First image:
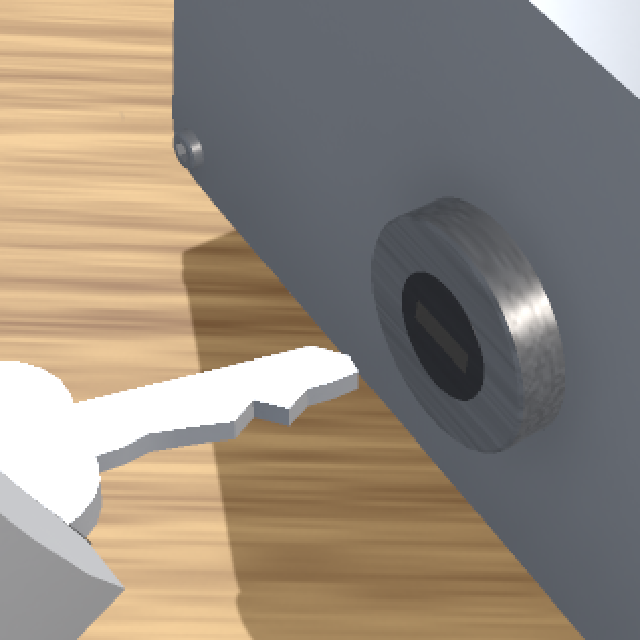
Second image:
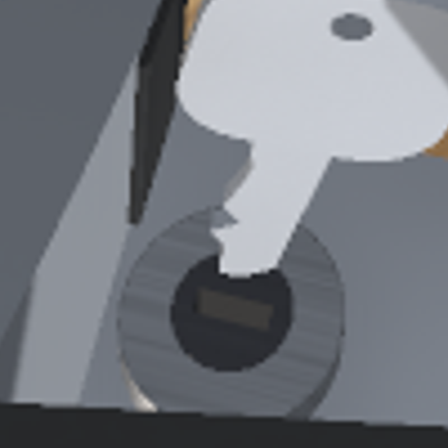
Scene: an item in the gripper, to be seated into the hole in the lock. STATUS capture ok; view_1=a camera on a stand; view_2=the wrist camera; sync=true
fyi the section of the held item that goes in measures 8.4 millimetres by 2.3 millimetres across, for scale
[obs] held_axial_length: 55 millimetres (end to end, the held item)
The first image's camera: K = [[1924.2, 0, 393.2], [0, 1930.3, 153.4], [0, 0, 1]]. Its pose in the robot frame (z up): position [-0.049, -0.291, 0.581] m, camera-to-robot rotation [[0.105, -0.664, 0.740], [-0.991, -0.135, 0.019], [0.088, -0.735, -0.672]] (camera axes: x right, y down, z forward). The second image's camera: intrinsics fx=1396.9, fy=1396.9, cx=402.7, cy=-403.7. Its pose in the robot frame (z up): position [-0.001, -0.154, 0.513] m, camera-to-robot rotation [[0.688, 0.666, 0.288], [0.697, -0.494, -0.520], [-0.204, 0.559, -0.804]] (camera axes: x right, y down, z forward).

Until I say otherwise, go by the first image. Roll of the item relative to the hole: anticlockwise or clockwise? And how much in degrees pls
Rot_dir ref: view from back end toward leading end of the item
11 degrees anticlockwise
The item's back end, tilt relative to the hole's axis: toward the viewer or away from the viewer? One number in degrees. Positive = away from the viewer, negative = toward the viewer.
+8
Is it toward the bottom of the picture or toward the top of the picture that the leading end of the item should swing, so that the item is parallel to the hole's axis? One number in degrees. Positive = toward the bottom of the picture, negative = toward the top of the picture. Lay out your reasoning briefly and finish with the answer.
Leading end at (353, 372)
30 mm back along its center line: (64, 444)
If it were straight, that would be at (91, 495)
The difference has a component of 58.4 px toward the top of the picture
At about 10.53 px/mm, that's 58.4 / 10.53 = 5.5 mm
Its back end leans asin(5.5 / 30) = 11° that way, so its leading end points toward the bottom of the picture
Answer: -11
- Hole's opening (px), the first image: (441, 336)
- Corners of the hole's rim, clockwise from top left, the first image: (417, 298), (469, 355), (465, 374), (415, 318)
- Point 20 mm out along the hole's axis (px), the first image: (280, 412)
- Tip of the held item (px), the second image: (232, 264)
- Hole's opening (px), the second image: (232, 309)
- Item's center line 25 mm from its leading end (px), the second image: (287, 150)
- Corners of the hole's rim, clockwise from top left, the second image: (199, 287), (273, 306), (266, 330), (191, 311)
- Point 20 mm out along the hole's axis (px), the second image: (233, 215)
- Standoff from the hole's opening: 11.1 mm
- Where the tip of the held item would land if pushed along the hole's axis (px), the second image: (231, 315)
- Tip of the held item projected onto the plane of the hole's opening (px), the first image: (441, 331)
